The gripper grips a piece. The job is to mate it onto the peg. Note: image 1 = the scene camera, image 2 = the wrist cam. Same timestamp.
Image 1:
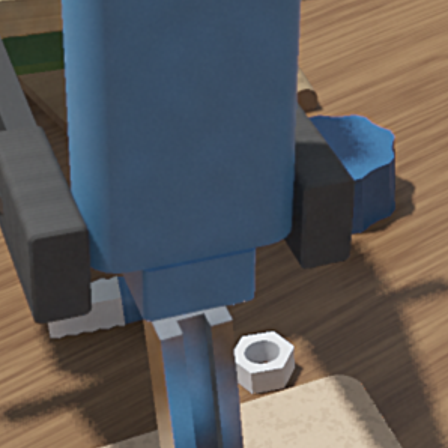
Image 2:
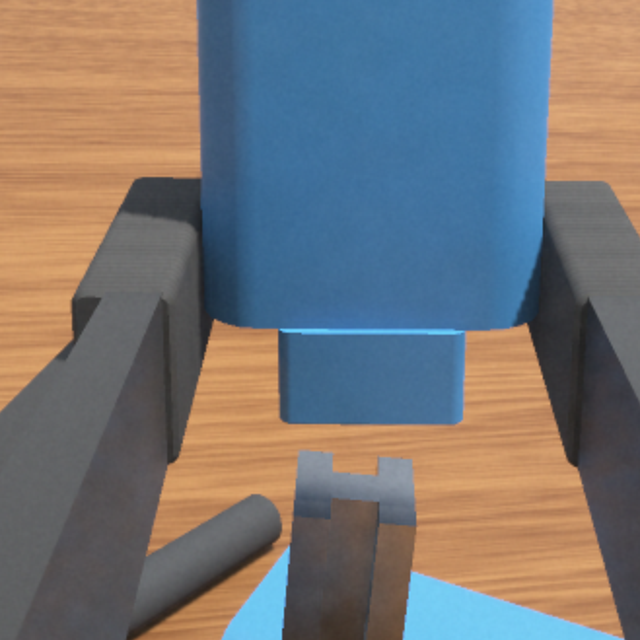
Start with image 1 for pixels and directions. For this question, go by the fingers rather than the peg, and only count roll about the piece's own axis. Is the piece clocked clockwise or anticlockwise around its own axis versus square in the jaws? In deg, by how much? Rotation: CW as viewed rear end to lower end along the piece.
0 degrees

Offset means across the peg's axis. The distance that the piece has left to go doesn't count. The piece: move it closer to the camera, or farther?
Farther

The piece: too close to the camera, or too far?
Too close

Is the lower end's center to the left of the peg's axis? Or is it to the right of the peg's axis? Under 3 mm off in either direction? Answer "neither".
neither

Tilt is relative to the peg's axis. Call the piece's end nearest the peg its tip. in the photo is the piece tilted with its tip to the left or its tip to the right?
left

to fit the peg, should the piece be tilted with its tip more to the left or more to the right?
right
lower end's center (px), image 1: [184, 279]
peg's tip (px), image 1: [185, 308]
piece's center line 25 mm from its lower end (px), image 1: [184, 152]
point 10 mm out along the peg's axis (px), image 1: [180, 262]
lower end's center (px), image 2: [370, 382]
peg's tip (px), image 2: [355, 486]
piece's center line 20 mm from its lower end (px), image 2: [372, 206]
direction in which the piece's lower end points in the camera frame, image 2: [-0.01, 0.96, 0.27]
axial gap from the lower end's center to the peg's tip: 9.9 mm
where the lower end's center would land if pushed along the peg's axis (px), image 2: [361, 463]
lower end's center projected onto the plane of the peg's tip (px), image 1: [189, 325]

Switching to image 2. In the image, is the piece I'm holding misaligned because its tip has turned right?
Yes

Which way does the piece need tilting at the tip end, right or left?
Left

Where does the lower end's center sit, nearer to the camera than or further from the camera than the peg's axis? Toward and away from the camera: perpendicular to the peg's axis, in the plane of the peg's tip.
further

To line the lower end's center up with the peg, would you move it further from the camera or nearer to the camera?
nearer
